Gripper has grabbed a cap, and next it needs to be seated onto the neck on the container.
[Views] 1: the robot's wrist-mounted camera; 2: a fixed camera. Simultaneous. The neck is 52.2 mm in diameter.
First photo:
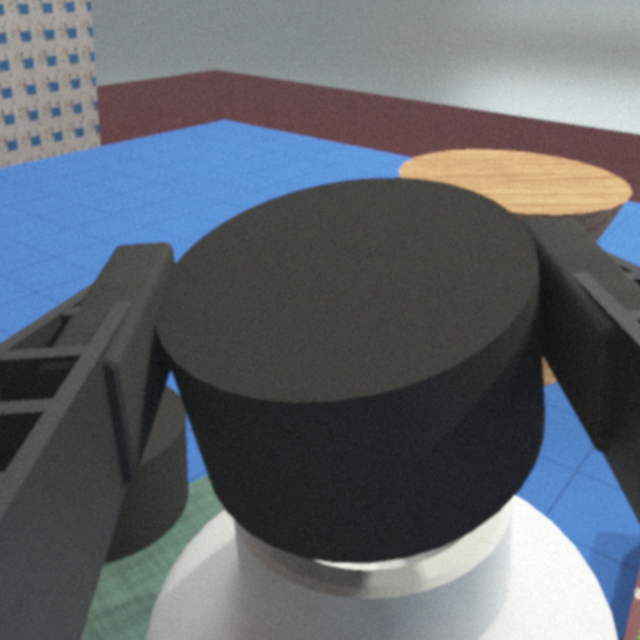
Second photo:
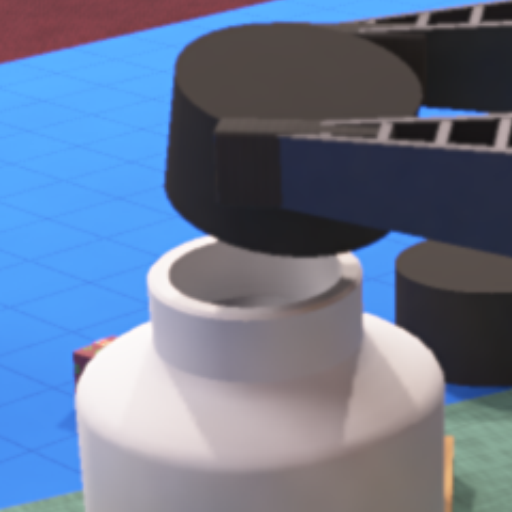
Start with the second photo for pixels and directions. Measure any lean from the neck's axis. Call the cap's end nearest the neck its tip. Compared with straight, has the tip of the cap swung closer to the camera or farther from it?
farther

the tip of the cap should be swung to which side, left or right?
right

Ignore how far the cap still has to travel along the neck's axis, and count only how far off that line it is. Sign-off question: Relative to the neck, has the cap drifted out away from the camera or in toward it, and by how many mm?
In toward the camera, 1.1 mm

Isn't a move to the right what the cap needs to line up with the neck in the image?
No

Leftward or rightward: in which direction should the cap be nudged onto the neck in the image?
Leftward

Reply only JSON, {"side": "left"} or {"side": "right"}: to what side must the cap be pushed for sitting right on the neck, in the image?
{"side": "left"}
